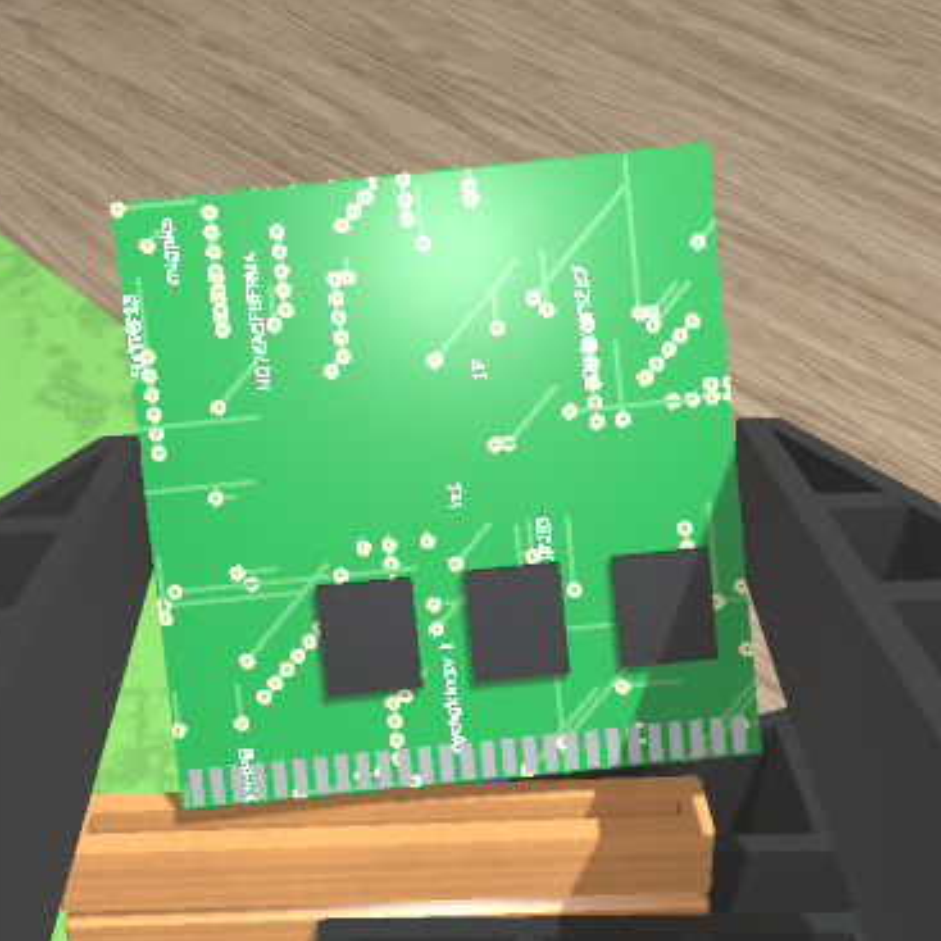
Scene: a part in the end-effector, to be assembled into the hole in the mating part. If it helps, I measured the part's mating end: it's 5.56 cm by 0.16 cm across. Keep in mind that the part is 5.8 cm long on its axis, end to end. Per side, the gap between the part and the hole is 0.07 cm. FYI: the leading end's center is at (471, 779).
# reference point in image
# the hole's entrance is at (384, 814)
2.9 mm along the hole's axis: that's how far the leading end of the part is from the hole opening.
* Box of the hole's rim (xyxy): [84, 794, 683, 834]
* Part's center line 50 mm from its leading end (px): (418, 261)
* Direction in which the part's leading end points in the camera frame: [0.10, 0.99, 0.07]
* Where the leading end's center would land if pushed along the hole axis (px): (472, 804)

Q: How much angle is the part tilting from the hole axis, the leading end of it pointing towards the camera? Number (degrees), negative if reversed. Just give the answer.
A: +19

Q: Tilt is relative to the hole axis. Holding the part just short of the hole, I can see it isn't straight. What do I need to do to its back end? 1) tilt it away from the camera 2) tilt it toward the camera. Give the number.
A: 2

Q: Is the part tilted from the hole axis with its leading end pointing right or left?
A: Right

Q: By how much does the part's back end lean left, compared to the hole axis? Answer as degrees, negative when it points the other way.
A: +4

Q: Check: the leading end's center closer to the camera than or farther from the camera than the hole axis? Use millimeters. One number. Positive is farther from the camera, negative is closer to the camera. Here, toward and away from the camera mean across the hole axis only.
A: +0.8
